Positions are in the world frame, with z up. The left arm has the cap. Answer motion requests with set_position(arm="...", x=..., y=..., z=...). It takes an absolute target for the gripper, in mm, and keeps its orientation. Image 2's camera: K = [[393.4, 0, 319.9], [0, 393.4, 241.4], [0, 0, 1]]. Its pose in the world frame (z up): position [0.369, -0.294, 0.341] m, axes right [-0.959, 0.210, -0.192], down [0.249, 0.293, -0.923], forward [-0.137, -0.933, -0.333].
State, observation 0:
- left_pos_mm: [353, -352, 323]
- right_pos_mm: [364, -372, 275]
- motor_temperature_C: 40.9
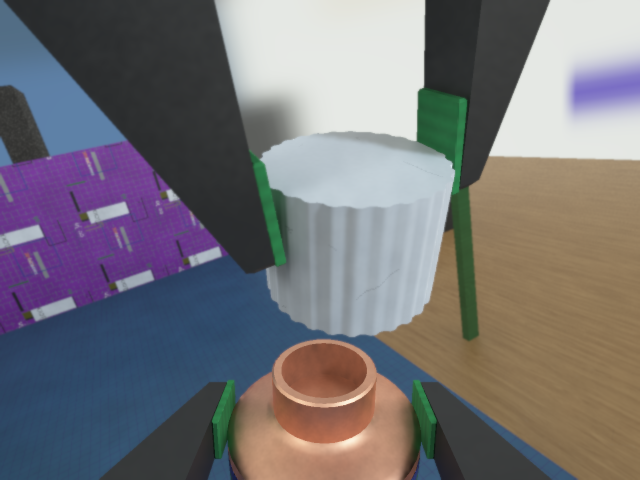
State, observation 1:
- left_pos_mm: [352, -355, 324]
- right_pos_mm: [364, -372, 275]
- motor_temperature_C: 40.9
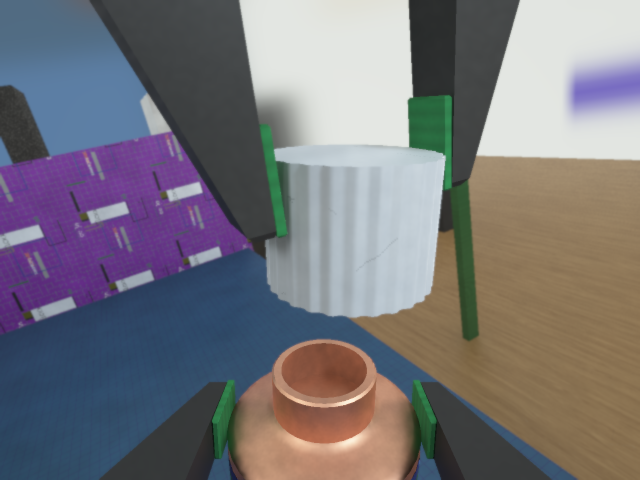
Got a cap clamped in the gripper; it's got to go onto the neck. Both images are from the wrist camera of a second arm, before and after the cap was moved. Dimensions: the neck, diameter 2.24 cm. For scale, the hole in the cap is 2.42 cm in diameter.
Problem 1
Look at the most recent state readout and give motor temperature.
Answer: 40.9 C
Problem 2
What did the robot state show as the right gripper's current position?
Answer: [364, -372, 275]
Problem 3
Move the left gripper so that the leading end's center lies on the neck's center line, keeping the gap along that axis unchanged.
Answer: set_position(arm="left", x=355, y=-362, z=325)
